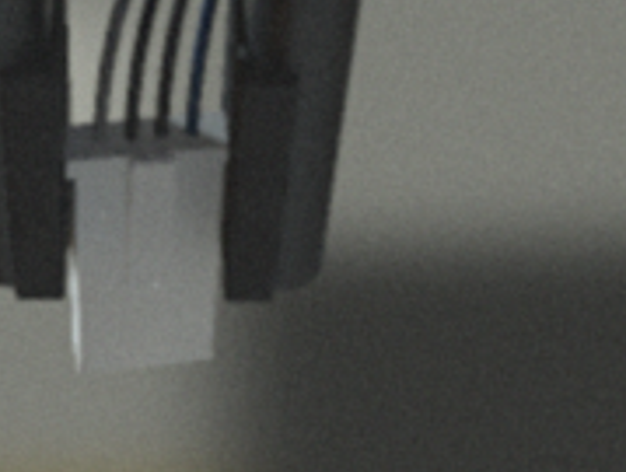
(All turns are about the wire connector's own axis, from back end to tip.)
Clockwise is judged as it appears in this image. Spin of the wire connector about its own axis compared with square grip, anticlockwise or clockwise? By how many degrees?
anticlockwise, 10°

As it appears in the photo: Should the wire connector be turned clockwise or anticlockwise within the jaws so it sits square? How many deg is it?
clockwise, 10°
